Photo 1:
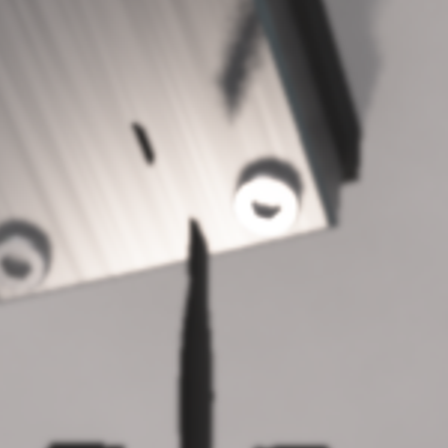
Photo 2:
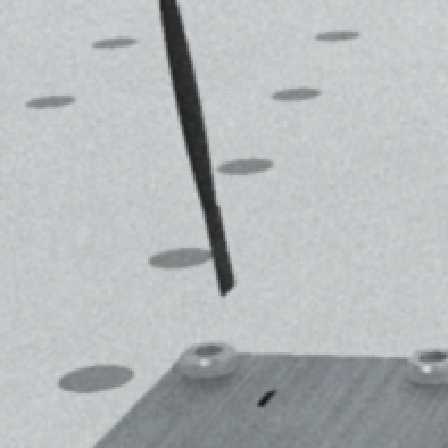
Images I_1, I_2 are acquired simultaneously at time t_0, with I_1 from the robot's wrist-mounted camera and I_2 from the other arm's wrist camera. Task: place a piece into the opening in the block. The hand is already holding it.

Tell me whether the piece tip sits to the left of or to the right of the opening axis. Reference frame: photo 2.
left
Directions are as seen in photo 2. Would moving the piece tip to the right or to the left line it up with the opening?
right
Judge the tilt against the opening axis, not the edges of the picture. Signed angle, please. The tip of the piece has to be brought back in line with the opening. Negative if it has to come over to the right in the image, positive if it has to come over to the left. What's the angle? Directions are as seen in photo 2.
5.4°
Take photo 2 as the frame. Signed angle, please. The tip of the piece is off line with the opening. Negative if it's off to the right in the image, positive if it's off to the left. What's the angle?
-5.4°
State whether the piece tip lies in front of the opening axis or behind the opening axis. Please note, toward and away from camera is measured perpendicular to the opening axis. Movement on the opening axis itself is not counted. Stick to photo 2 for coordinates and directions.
behind
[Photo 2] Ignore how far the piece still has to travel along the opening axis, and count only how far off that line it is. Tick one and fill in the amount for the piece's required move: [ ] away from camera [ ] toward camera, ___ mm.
Toward camera, 6.8 mm
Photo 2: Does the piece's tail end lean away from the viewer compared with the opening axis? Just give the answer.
yes
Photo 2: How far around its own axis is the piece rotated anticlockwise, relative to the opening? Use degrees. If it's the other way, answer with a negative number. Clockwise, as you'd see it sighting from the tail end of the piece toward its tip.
1.5
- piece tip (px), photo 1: (200,233)
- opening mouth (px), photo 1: (144,143)
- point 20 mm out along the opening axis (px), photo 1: (105,253)
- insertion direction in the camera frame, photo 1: [0.14, -0.58, 0.80]
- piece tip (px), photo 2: (227,291)
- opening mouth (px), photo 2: (265,398)
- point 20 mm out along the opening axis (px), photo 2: (249,227)
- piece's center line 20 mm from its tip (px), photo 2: (191,119)
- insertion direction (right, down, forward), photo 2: [0.04, 0.95, 0.30]
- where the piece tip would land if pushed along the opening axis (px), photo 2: (235,379)
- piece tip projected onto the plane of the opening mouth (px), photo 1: (214,177)
